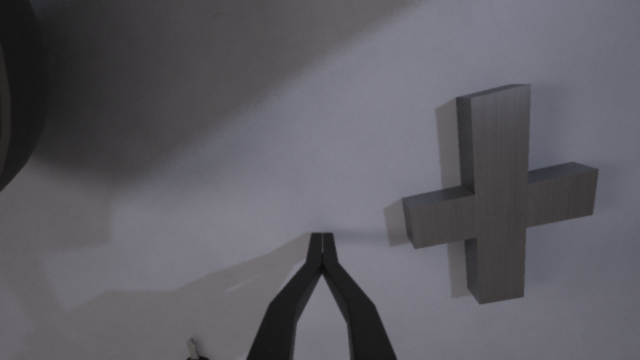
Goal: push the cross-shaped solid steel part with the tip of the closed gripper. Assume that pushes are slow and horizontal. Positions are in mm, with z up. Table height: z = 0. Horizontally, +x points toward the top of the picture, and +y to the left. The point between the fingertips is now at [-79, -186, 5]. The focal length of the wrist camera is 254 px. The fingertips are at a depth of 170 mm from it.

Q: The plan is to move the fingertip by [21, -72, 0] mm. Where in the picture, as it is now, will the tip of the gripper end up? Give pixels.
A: [434, 211]

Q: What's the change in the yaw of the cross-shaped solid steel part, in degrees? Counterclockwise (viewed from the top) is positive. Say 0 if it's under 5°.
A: 0
